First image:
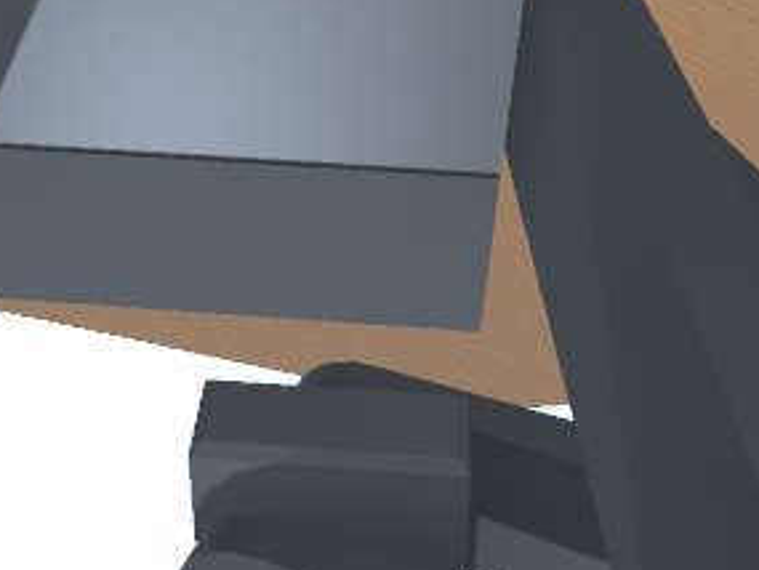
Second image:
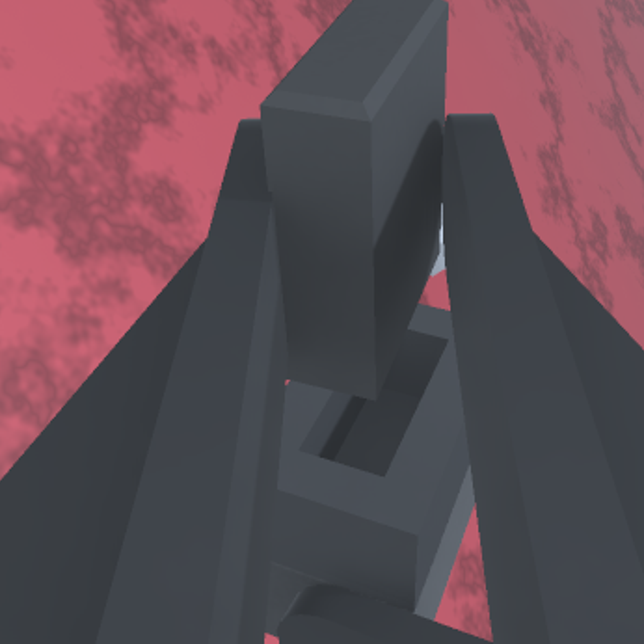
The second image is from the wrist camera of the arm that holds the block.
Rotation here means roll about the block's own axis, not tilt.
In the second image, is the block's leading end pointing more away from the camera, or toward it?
Away
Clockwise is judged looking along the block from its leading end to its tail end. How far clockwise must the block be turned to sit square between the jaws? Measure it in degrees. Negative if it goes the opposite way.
19
